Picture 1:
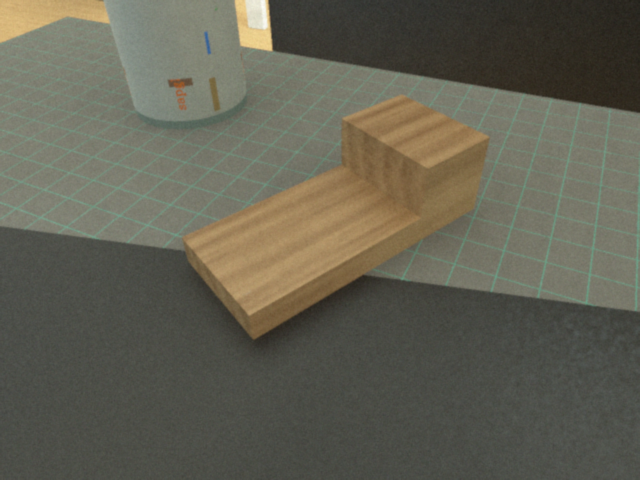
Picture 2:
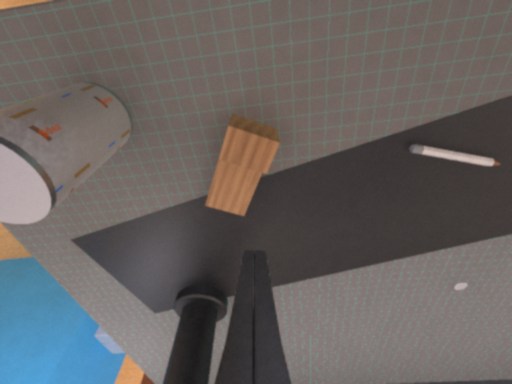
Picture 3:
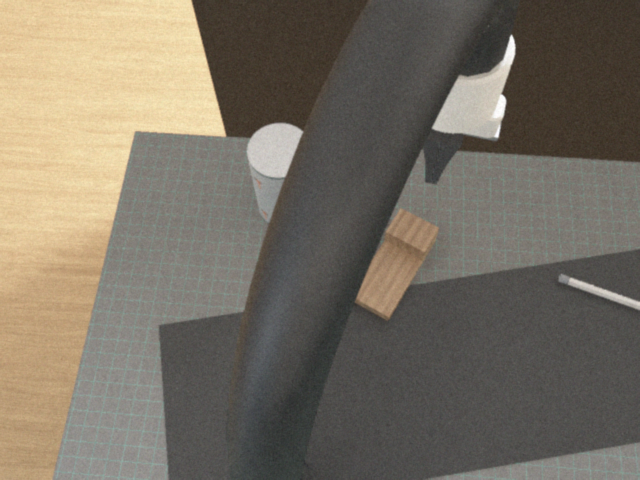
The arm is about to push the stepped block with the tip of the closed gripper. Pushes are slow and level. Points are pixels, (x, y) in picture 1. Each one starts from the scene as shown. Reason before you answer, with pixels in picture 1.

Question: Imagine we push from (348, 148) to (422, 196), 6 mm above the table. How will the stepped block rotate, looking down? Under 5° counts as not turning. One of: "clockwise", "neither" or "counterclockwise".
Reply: Center of mass: (364, 196)
Looking along the push, its line passes 26 mm left of the center of mass.
Pushing on the left turns it clockwise.
Answer: clockwise

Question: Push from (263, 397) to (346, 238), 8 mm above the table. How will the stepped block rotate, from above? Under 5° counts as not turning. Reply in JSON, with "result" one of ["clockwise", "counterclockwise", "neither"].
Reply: Center of mass: (364, 196)
The line of the push goes through the center of mass.
The fingertip meets that side 59° from head-on, so it slides along it, and the force ends up left of the center of mass.
That turns it clockwise.
Answer: {"result": "clockwise"}

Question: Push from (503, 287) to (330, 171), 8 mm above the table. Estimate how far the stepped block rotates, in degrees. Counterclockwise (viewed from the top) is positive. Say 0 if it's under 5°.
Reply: Center of mass: (364, 196)
Looking along the push, its line passes 5 mm right of the center of mass.
Pushing on the right turns it counterclockwise.
Answer: 44

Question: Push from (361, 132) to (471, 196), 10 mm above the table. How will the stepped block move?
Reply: Center of mass: (364, 196)
Looking along the push, its line passes 37 mm left of the center of mass.
Pushing on the left turns it clockwise.
Answer: It slides, and turns clockwise by about 45° (seen from above).

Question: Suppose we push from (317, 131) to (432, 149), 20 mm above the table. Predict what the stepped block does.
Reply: Center of mass: (364, 196)
Looking along the push, its line passes 33 mm left of the center of mass.
Pushing on the left turns it clockwise.
Answer: It slides, and turns clockwise by about 30° (seen from above).
